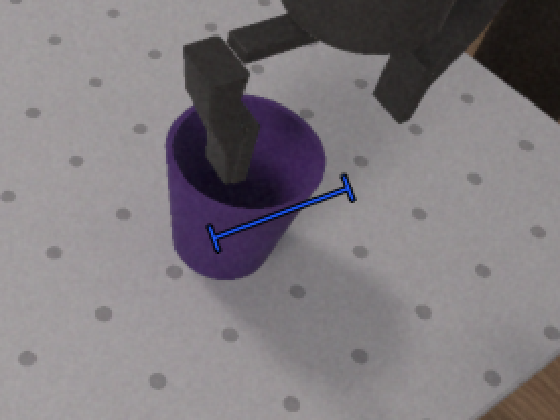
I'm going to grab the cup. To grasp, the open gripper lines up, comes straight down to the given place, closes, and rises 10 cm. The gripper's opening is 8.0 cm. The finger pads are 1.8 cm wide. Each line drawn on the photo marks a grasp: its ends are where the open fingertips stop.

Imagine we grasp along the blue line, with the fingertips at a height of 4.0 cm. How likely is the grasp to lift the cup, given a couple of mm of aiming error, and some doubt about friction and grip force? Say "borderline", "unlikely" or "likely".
unlikely
